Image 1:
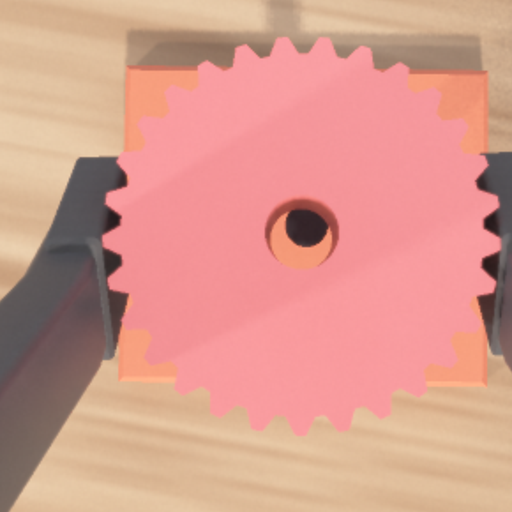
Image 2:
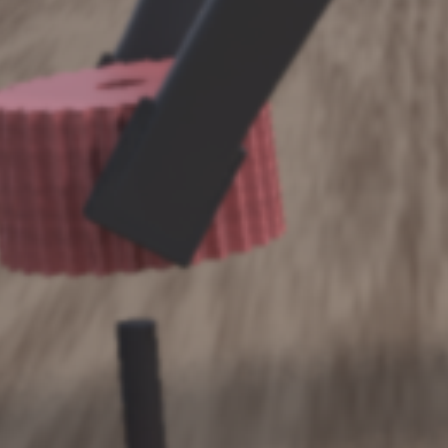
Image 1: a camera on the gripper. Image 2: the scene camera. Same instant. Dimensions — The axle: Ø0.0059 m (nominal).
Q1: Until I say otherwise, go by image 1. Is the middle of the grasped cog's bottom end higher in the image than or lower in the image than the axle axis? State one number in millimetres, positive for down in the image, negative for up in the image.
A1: 2
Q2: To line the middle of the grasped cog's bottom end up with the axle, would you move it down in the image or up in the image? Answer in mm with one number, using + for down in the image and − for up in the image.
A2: -2
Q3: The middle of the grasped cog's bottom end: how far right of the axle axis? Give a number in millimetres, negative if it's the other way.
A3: -1
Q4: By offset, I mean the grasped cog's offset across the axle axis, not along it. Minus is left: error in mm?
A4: -1 mm
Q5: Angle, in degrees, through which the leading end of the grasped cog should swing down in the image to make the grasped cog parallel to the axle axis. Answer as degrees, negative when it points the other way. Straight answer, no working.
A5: -3
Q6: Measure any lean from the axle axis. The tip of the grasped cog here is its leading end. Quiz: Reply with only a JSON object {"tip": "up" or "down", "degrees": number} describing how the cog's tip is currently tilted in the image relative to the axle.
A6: {"tip": "down", "degrees": 3}
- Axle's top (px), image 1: (306, 225)
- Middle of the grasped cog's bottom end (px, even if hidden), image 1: (301, 239)
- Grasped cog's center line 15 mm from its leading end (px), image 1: (301, 234)
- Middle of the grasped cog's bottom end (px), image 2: (141, 244)
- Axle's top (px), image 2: (135, 323)
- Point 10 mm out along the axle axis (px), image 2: (129, 253)
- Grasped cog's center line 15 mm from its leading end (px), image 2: (128, 140)
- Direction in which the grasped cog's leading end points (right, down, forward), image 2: [0.14, 0.99, 0.07]
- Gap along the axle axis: 11 mm
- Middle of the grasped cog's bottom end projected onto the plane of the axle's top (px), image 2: (148, 322)
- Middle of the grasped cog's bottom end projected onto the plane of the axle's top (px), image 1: (301, 238)
